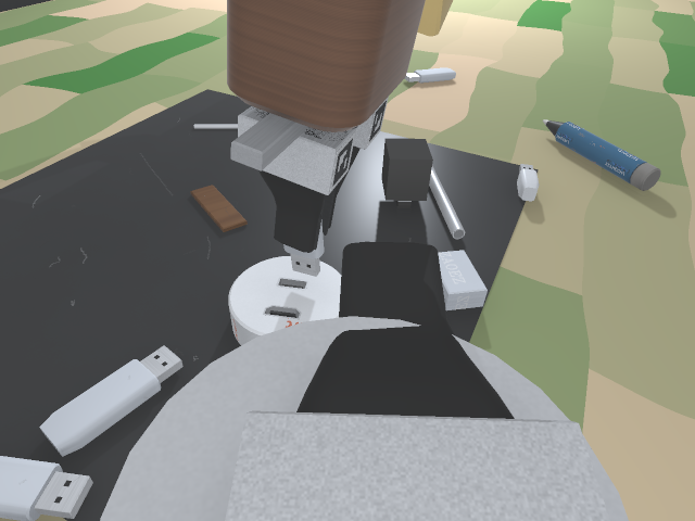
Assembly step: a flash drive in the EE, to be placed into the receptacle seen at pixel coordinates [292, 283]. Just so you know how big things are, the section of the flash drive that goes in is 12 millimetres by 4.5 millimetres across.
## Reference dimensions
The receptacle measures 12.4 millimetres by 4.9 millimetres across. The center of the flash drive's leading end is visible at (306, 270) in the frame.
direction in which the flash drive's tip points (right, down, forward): [0.03, 0.74, 0.67]

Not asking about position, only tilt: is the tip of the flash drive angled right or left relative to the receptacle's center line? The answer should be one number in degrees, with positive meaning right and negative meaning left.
4
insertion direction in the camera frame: [-0.04, 0.77, 0.64]

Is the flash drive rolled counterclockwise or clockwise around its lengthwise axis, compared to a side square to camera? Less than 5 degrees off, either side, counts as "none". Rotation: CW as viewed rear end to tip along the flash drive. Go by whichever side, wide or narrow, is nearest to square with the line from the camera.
clockwise

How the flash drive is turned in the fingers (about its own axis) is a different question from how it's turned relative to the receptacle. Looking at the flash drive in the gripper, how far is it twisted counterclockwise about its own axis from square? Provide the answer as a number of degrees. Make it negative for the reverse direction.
0

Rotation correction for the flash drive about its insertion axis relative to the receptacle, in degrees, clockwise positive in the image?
-13

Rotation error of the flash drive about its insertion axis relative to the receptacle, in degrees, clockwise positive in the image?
+13
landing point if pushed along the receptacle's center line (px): (306, 280)

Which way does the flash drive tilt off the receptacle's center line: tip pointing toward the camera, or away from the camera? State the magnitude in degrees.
away, 2 degrees
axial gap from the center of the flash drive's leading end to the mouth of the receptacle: 5.9 mm
